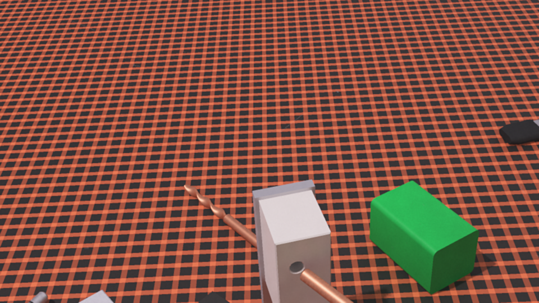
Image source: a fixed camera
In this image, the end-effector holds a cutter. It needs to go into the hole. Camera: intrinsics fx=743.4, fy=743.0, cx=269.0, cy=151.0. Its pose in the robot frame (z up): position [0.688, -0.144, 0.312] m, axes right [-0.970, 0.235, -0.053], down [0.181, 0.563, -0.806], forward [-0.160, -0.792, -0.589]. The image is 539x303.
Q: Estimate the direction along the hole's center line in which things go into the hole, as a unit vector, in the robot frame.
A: [0.00, -1.00, 0.00]

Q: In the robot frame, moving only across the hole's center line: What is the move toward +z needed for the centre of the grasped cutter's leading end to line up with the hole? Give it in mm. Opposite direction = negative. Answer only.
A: -0.9

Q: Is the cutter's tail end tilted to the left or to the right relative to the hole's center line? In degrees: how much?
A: Right, 30 deg

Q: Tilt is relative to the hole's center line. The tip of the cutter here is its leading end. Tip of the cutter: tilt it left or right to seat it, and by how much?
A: Right by 30°

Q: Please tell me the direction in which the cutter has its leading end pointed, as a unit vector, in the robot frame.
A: [0.54, -0.82, 0.16]

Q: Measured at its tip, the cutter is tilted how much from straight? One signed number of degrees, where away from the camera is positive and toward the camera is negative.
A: -19°

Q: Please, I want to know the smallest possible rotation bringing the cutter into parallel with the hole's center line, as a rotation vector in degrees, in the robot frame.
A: [10, 0, -33]

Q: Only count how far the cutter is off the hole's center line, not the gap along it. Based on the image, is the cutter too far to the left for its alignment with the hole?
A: No

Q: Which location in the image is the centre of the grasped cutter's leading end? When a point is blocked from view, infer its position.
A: (303, 273)

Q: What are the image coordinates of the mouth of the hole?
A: (296, 267)

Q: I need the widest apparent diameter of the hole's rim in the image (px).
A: 15 px

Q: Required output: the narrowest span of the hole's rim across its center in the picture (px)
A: 10 px

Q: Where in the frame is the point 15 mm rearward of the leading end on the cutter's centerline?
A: (329, 293)

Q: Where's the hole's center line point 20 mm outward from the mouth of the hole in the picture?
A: (309, 299)

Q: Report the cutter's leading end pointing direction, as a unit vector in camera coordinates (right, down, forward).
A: [-0.73, -0.50, 0.47]

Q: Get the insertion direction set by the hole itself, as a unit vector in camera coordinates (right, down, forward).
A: [-0.24, -0.56, 0.79]

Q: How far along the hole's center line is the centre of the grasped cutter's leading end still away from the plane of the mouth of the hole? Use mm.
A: 5.2 mm

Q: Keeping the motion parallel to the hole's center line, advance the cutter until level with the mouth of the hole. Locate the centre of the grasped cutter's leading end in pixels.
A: (300, 265)

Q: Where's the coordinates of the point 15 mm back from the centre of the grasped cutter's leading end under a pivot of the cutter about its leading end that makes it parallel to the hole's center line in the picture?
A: (313, 298)
